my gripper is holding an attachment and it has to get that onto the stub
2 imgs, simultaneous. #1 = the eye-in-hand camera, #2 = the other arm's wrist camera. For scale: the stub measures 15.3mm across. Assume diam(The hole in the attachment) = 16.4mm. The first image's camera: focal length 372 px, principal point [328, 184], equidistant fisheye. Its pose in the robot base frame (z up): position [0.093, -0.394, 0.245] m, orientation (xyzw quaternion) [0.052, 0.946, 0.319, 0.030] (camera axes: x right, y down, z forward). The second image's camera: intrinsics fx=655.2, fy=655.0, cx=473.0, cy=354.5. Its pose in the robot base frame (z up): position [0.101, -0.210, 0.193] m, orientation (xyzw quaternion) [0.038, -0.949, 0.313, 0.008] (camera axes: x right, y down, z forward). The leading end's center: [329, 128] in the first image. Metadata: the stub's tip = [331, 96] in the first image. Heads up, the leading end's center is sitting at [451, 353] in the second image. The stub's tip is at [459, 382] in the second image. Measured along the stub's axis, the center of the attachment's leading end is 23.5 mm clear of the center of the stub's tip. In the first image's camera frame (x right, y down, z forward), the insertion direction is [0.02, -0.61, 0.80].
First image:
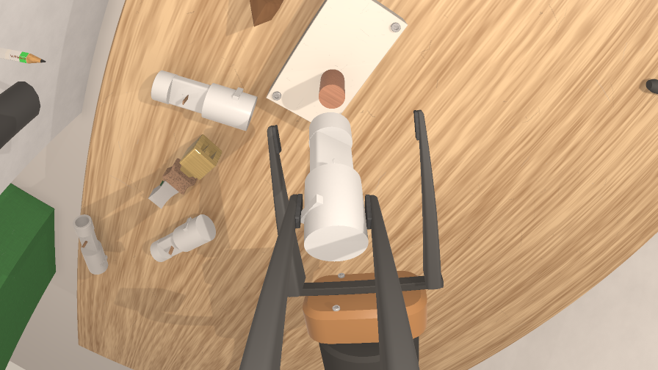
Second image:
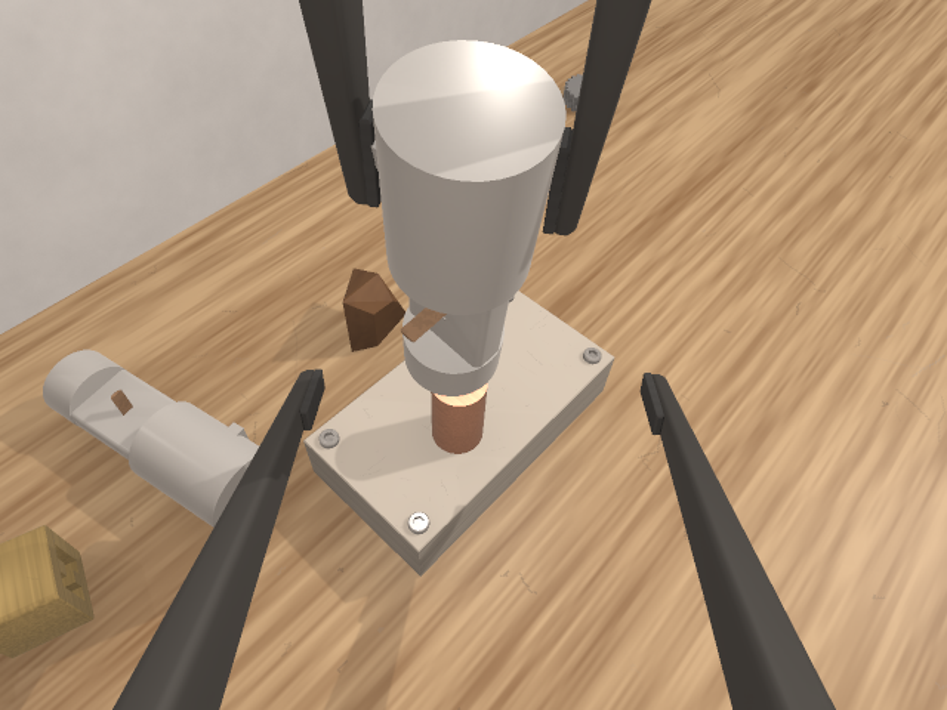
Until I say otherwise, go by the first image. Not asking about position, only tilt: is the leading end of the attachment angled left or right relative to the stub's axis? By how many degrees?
left, 3.5 deg
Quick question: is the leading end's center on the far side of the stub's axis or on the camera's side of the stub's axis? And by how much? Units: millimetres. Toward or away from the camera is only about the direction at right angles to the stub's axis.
far side, 8 mm
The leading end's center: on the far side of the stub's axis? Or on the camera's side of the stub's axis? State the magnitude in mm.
far side, 8 mm
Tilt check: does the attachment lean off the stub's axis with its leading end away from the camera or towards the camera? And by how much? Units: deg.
towards, 9.6 deg
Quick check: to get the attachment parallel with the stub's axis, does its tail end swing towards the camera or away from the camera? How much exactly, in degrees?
towards, 9.6 deg
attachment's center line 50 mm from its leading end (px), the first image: [333, 200]
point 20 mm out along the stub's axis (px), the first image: [331, 112]
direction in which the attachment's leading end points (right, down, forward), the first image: [-0.03, -0.73, 0.68]
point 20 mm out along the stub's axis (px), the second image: [461, 336]
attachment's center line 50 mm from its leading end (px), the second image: [461, 217]
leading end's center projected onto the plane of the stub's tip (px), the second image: [450, 406]
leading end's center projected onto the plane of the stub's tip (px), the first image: [330, 109]
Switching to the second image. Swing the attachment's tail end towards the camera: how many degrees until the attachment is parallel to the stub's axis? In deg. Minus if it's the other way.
-10.1
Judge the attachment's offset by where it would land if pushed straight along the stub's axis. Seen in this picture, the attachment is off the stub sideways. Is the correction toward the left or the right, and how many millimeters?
Toward the right, 2 mm
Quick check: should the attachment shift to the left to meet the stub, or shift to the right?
It should shift to the right.
